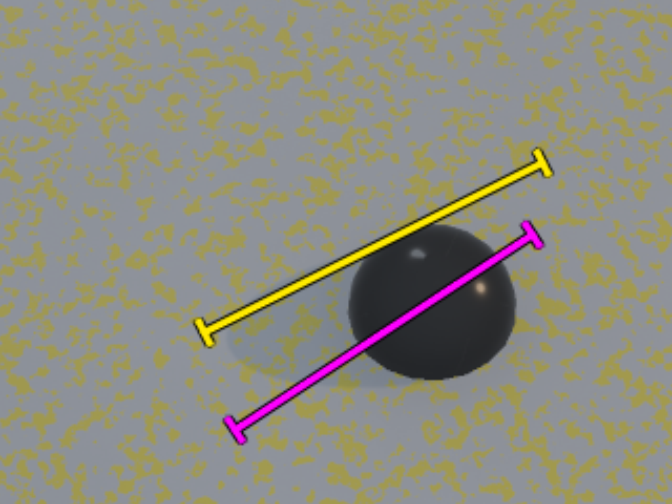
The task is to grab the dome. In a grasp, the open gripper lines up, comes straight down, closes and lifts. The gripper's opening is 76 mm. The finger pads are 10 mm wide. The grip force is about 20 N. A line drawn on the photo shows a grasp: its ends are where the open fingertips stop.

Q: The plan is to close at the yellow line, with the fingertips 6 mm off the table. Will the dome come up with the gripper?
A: No
